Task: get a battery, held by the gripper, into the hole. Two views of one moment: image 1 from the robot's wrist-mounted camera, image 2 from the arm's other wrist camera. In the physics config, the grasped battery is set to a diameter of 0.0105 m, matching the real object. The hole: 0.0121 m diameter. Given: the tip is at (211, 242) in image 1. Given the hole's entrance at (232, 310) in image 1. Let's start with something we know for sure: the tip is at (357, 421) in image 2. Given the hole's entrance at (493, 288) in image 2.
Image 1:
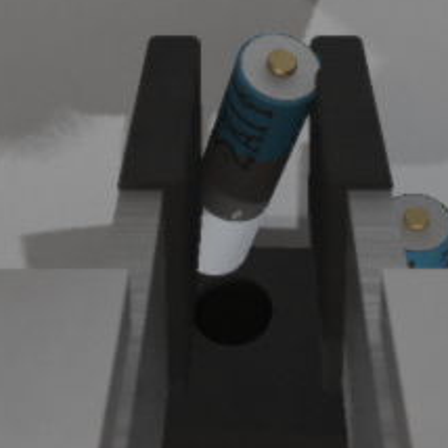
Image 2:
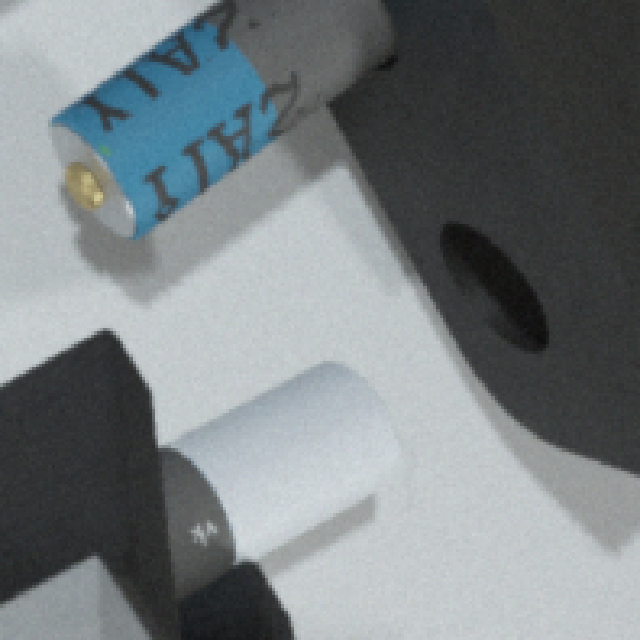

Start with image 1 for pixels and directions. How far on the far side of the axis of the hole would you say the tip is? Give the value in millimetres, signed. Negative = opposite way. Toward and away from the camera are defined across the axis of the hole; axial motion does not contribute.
2
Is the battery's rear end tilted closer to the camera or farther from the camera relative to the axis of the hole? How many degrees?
closer, 8.2°
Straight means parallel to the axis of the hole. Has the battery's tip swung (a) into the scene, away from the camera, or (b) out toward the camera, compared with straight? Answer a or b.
a
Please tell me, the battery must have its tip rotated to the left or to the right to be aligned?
To the right.
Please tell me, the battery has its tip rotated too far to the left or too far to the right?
Too far to the left.
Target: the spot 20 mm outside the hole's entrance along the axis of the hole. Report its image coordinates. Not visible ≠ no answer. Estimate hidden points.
(230, 229)
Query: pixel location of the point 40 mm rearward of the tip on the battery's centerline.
(273, 85)
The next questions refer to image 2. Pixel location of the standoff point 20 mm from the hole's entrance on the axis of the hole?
(292, 442)
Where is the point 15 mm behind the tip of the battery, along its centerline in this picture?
(199, 507)
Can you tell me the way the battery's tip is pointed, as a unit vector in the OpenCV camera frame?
[0.83, -0.40, 0.40]
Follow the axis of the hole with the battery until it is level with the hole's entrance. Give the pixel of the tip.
(495, 315)
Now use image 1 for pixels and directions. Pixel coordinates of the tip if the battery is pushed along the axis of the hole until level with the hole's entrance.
(214, 298)
